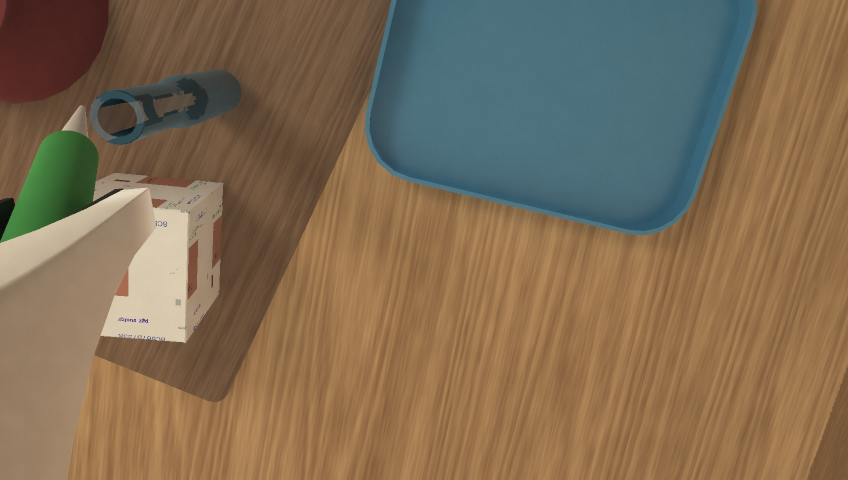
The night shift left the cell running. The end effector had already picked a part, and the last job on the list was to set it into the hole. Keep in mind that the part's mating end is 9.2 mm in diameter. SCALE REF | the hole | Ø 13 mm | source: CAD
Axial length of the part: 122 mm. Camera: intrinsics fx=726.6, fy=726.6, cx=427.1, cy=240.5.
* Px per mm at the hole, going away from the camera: 3.0
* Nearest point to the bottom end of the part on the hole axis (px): [86, 125]

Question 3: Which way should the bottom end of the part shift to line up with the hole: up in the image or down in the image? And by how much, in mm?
Down, 5 mm

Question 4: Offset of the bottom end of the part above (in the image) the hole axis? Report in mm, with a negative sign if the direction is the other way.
5
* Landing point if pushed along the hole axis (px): [113, 102]
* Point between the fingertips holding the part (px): [69, 213]
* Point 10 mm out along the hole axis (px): [106, 120]
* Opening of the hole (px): [117, 117]
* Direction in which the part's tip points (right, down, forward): [-0.35, -0.38, 0.86]
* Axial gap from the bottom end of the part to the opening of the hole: 27 mm
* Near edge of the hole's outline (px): [135, 113]
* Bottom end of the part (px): [82, 108]
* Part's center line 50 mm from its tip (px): [69, 153]

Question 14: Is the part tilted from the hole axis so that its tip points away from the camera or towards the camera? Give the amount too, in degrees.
Away, 15 degrees

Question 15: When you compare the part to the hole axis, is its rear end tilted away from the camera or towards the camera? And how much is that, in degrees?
Towards, 15 degrees

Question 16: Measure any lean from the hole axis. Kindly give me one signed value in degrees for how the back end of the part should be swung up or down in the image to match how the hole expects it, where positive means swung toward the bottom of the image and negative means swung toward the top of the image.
-12°

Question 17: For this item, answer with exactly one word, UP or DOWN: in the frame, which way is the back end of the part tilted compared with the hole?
DOWN
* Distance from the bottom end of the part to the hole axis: 5 mm
